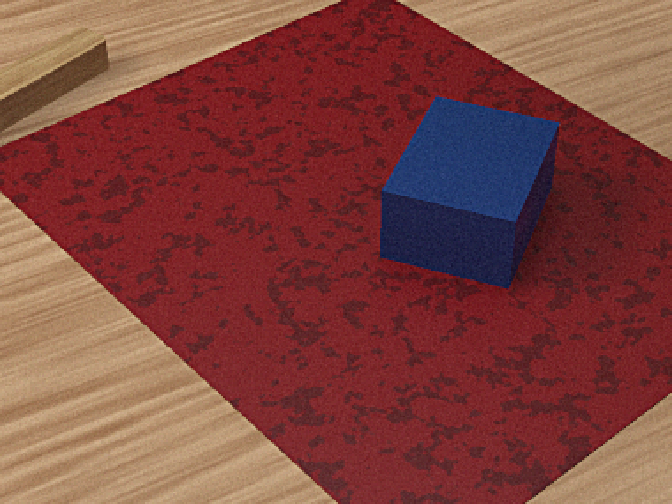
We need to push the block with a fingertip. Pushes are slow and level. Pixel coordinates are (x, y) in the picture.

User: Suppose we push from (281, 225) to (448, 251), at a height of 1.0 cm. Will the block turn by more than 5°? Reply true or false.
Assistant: true
